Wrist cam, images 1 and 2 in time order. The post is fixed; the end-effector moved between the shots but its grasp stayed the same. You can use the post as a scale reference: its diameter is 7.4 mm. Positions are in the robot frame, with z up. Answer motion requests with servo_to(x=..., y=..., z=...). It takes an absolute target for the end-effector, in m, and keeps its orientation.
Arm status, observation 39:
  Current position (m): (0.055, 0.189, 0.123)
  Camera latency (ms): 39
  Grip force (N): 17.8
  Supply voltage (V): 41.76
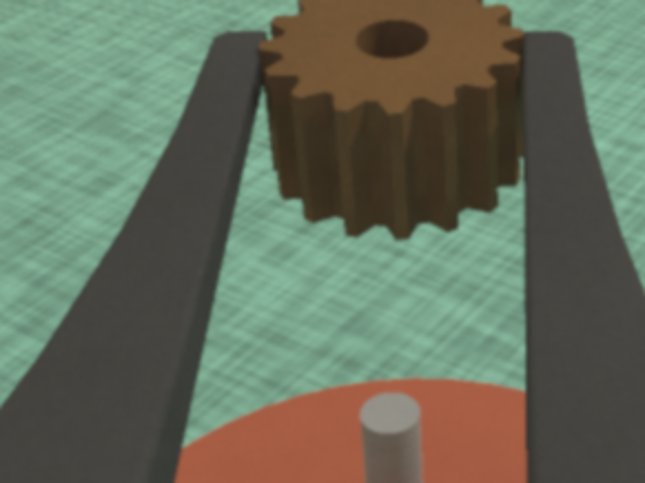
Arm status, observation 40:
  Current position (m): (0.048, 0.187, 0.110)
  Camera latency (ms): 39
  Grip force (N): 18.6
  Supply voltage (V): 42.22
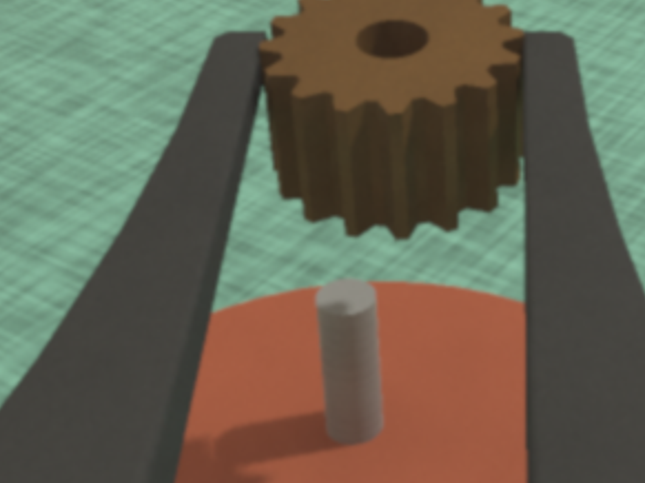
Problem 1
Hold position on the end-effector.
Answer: servo_to(x=0.048, y=0.187, z=0.110)

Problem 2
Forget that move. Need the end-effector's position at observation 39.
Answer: (0.055, 0.189, 0.123)

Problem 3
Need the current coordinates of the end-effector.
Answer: (0.048, 0.187, 0.110)
